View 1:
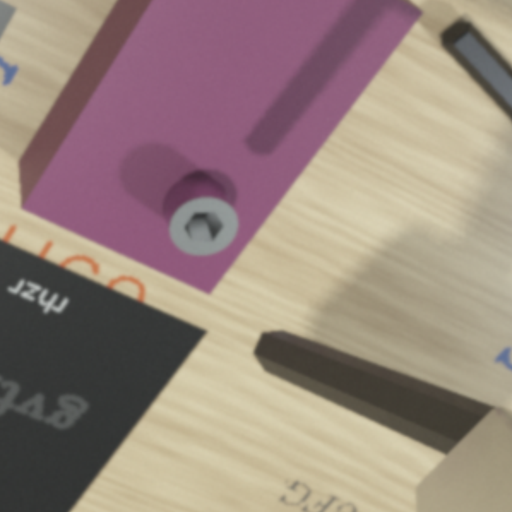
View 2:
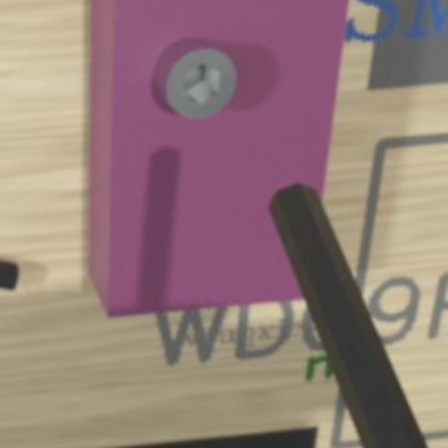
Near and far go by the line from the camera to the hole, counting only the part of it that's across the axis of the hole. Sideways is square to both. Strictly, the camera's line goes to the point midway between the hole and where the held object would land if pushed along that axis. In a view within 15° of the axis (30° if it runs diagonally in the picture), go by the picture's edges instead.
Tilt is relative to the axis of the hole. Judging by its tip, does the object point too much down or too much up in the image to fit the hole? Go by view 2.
up

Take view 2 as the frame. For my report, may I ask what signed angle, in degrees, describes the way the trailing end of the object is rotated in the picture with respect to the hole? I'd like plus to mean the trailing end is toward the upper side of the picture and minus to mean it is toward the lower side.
-29°

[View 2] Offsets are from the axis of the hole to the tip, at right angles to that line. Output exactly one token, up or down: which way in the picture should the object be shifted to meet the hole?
up

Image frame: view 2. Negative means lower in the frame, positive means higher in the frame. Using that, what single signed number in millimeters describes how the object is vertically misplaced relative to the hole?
-4.0 mm

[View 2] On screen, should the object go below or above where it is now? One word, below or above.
above
